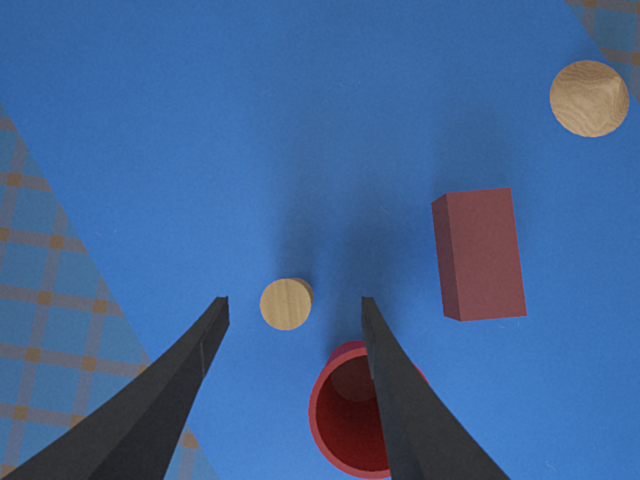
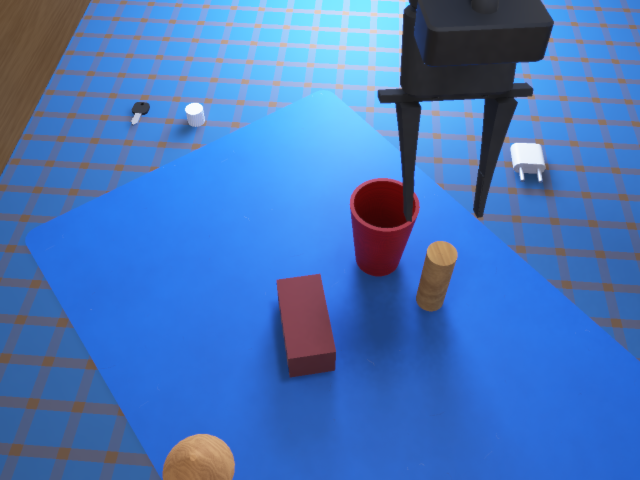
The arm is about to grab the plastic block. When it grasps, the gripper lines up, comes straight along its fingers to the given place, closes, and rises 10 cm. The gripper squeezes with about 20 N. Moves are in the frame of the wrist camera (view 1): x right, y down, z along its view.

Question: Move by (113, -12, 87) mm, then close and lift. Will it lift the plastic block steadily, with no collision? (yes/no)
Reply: no

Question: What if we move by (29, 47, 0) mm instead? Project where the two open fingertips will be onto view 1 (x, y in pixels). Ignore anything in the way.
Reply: (305, 431) and (437, 431)

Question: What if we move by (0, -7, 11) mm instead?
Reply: (235, 288) and (358, 288)
